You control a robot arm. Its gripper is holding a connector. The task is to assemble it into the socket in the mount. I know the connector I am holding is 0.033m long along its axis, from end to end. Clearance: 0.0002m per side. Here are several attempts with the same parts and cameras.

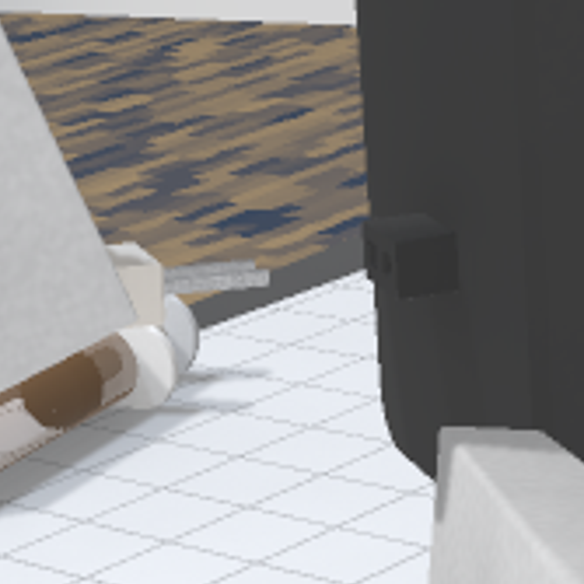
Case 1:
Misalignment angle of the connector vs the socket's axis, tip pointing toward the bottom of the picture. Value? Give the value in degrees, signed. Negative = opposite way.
3
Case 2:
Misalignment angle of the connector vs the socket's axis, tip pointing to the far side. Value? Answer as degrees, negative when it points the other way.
1
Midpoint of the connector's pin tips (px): (260, 272)
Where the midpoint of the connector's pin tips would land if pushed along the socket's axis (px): (374, 255)
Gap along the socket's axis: 8.8 mm

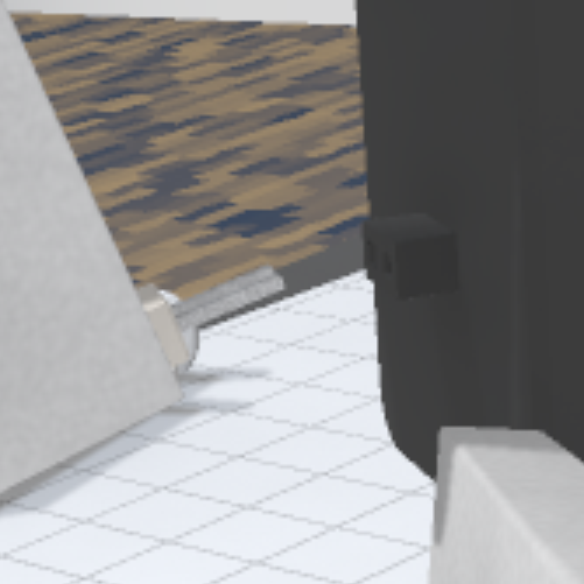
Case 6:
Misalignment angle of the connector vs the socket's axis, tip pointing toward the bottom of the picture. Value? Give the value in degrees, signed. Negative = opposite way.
-14
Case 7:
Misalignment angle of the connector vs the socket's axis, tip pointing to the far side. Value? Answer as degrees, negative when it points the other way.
-9
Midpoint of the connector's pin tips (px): (277, 276)
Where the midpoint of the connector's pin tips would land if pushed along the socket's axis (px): (391, 259)
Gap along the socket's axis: 8.6 mm

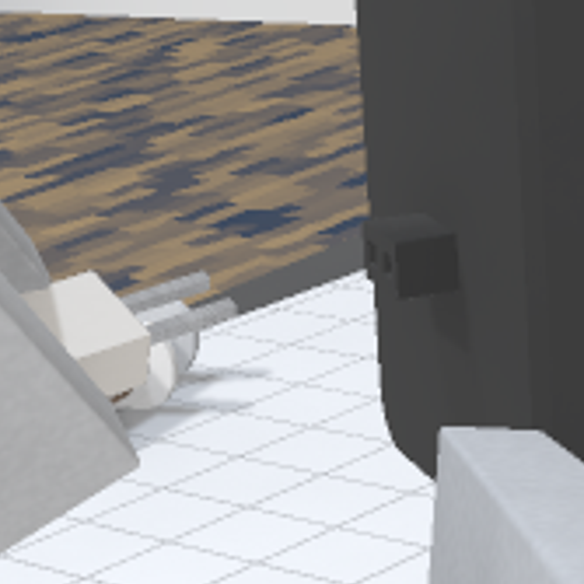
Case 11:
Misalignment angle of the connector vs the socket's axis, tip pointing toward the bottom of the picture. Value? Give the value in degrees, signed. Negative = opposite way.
-9
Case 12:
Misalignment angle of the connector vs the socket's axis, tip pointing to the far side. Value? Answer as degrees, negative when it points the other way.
15
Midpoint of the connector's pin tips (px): (219, 293)
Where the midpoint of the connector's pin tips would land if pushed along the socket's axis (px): (393, 267)
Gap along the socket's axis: 13.1 mm

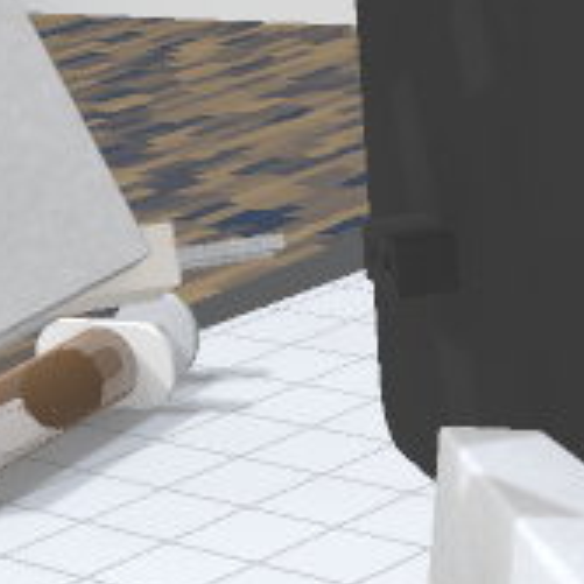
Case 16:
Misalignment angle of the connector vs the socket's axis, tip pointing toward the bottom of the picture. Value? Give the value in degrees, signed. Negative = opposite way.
0
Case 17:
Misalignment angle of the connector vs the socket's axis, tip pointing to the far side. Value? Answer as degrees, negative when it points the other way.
0
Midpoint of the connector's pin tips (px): (276, 245)
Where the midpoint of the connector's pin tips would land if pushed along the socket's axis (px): (378, 230)
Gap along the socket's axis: 7.7 mm

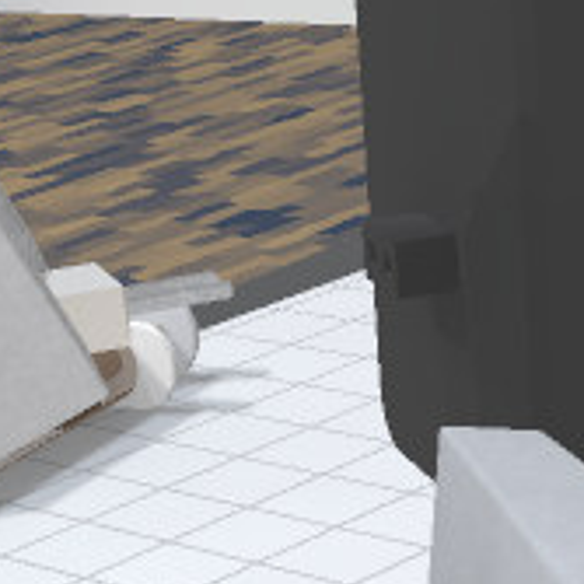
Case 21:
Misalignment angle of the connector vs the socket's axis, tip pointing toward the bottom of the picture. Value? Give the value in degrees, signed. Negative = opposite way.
-2
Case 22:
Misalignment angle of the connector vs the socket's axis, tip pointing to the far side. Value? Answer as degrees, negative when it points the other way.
1
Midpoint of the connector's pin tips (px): (223, 283)
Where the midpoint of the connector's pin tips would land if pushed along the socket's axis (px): (379, 260)
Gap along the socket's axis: 11.9 mm

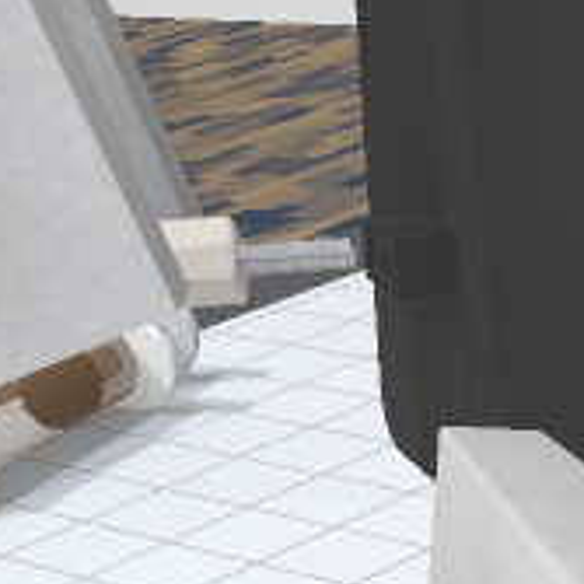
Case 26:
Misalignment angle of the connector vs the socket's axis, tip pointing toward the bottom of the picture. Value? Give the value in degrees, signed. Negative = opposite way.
5
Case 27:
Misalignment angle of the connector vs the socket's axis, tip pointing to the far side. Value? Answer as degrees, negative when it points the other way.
-21
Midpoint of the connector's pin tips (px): (353, 253)
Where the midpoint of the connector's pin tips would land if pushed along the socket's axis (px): (395, 246)
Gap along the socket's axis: 3.1 mm

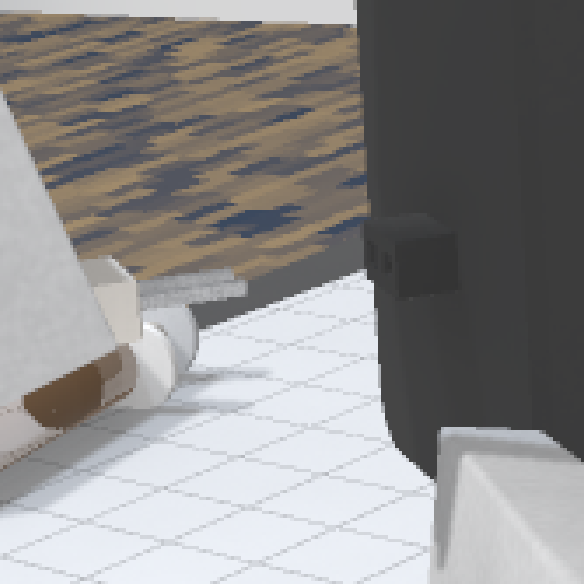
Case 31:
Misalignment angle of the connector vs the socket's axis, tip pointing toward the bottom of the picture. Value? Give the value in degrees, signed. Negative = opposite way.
0
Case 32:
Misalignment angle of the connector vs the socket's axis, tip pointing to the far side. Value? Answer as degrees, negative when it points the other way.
0
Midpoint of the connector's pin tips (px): (238, 281)
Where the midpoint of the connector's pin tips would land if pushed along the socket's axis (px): (379, 260)
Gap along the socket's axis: 10.8 mm

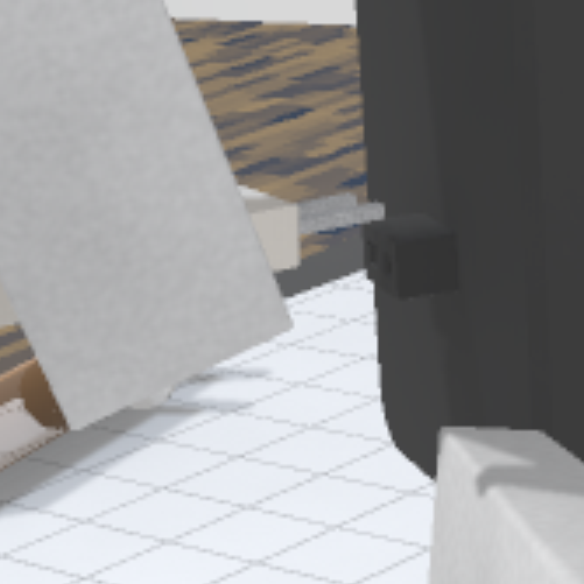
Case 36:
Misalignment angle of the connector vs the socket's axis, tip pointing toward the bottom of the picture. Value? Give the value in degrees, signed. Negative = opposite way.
-2
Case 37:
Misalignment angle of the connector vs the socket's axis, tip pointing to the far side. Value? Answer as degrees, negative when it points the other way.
16
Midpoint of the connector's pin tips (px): (366, 205)
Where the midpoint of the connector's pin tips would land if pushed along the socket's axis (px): (376, 204)
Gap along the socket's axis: 0.8 mm
